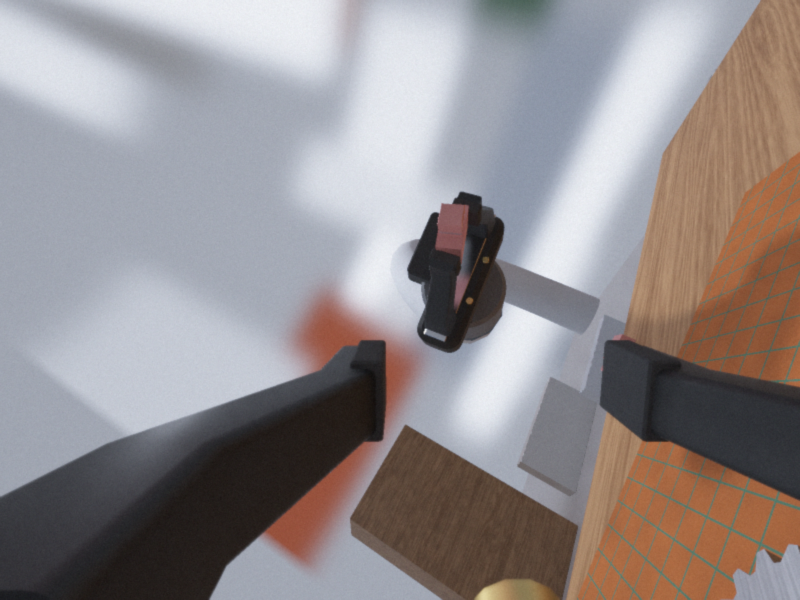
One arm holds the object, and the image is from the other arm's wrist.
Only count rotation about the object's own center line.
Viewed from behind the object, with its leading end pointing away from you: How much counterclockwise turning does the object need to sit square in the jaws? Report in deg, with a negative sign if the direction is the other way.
12.6
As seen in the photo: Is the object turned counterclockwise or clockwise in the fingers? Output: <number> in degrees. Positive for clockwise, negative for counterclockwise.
-12.6
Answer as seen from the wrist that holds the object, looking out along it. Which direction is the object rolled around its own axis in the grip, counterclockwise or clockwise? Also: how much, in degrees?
Clockwise, 12.6°
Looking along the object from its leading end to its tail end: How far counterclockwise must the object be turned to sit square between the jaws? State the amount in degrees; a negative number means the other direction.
-12.6
